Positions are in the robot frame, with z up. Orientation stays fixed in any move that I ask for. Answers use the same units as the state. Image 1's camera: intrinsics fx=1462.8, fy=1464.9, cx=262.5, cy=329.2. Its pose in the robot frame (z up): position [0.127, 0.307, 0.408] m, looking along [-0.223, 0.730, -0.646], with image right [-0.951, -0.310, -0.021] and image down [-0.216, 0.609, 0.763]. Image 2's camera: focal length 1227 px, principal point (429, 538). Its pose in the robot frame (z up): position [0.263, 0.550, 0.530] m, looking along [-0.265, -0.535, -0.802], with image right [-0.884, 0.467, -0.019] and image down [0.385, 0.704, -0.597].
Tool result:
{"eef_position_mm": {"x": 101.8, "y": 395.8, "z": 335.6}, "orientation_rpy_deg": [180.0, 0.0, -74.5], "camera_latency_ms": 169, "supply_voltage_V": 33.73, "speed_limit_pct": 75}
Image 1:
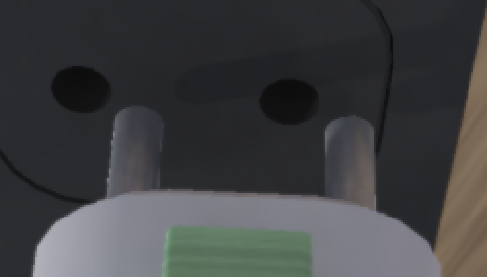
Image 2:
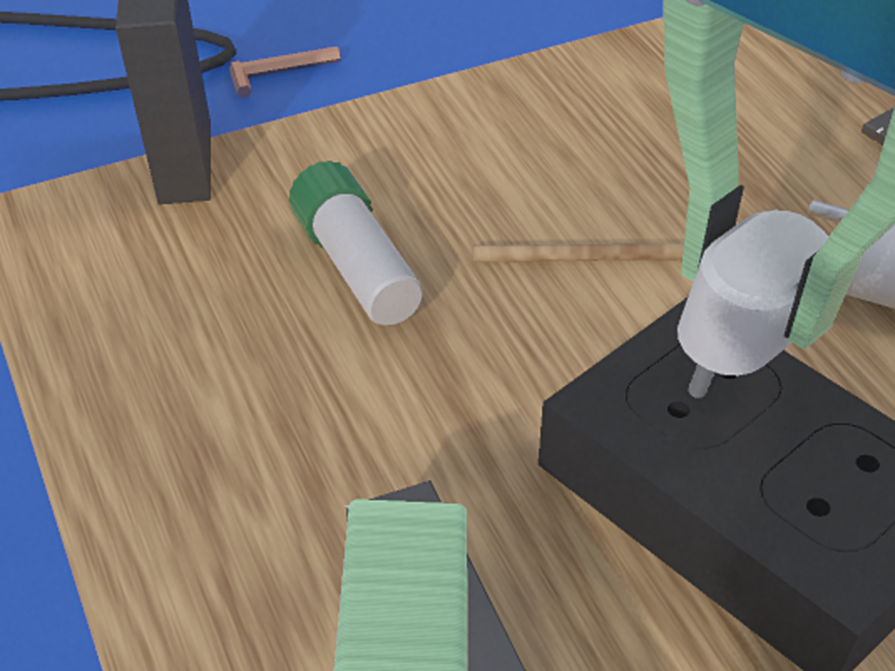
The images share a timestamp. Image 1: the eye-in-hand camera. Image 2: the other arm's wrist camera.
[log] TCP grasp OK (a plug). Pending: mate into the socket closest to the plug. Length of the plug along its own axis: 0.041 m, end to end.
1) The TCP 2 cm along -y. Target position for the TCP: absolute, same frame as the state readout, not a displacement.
{"x": 101.8, "y": 375.8, "z": 335.6}
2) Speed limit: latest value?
75%
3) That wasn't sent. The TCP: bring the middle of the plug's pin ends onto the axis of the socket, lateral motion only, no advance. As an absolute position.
{"x": 107.2, "y": 396.8, "z": 335.6}
